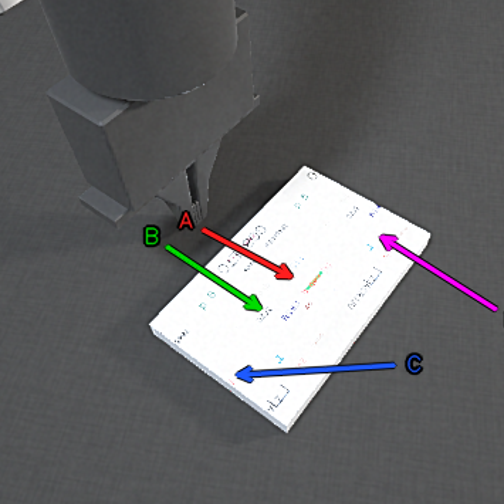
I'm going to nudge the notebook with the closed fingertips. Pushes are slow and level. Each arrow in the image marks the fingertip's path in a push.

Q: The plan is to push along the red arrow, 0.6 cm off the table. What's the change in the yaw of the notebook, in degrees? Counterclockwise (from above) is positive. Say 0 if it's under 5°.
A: 0
